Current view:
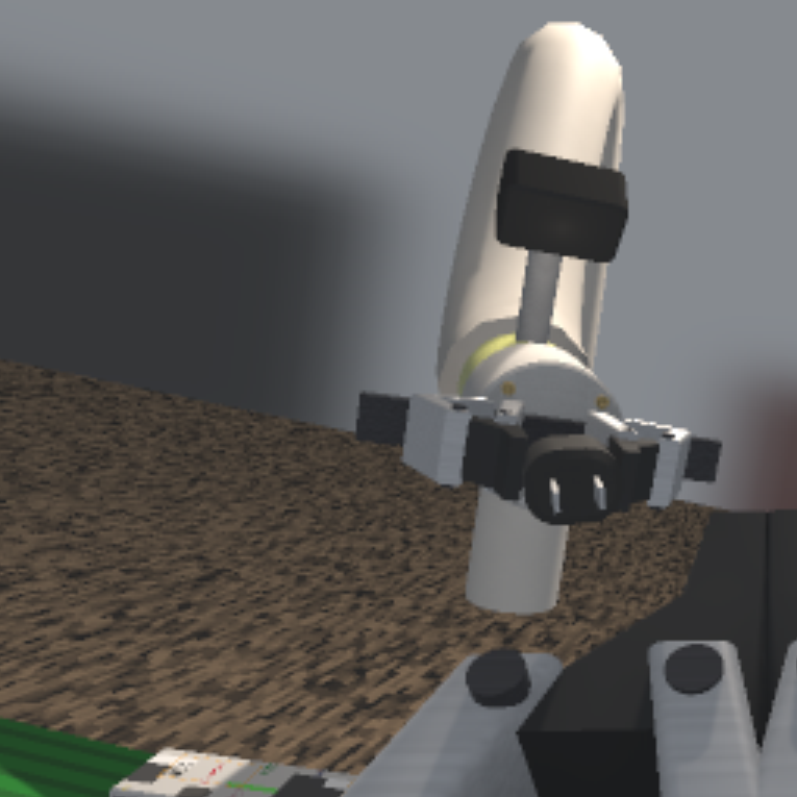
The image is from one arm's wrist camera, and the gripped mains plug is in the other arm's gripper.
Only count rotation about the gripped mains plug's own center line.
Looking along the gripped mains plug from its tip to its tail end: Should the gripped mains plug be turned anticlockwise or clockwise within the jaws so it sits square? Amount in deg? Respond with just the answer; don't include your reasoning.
12° clockwise
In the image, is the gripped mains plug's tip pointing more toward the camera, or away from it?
toward
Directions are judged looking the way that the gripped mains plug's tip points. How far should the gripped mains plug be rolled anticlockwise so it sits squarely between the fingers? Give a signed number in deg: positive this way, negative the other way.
12
